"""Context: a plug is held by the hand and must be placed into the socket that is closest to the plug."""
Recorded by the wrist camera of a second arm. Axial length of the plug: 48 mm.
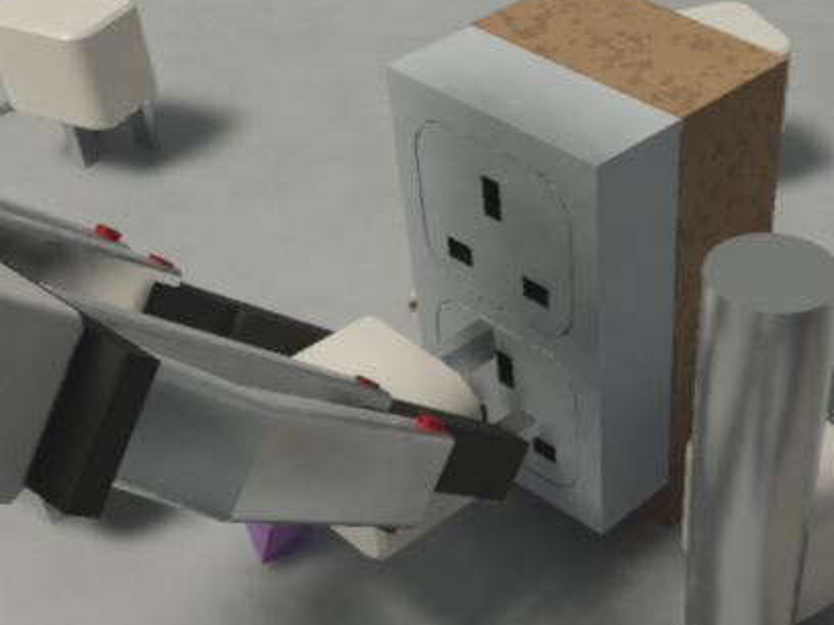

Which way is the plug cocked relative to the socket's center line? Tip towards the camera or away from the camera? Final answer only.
towards
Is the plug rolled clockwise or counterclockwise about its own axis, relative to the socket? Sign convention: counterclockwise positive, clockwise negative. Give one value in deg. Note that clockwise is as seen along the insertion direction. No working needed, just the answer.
-0.7
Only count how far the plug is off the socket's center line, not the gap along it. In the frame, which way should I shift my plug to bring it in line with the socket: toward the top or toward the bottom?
bottom
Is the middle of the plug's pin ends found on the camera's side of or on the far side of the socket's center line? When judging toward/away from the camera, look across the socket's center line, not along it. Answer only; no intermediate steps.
camera's side
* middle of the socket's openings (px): (507, 396)
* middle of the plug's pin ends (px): (493, 364)
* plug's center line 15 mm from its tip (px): (441, 396)
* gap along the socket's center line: 3 mm
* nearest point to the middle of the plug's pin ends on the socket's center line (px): (498, 402)
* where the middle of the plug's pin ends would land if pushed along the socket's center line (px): (502, 358)
